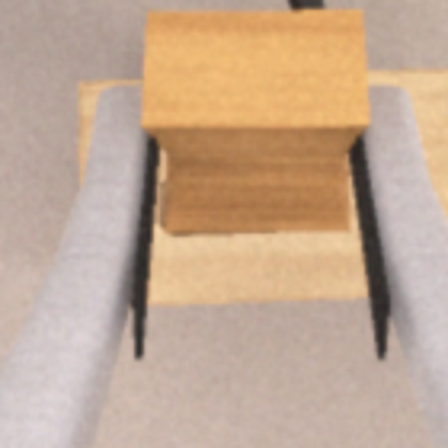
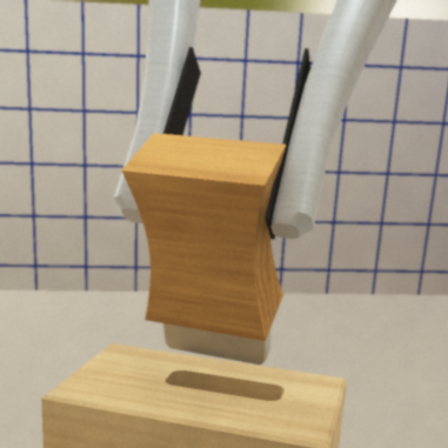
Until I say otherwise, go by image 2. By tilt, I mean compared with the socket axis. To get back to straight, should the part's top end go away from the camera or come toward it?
Away
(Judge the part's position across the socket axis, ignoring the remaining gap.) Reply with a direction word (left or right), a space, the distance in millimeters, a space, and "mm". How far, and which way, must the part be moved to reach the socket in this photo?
right 1.9 mm
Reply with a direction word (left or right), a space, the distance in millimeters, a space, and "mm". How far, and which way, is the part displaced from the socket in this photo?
left 1.9 mm
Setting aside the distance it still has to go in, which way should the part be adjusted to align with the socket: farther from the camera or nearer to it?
Nearer
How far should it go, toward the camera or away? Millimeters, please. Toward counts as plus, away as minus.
+1.2 mm
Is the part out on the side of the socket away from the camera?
Yes
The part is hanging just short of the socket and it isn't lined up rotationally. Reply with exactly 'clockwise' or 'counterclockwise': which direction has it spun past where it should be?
clockwise
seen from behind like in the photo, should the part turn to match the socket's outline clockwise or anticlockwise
anticlockwise
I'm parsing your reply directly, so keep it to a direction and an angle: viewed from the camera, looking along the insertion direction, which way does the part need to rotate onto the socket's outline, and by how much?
counterclockwise 2.1°
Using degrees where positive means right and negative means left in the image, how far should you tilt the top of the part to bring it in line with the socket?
4.9°
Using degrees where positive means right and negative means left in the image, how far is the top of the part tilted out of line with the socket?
-4.9°
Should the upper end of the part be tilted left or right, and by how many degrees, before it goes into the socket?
Right, 4.9 degrees
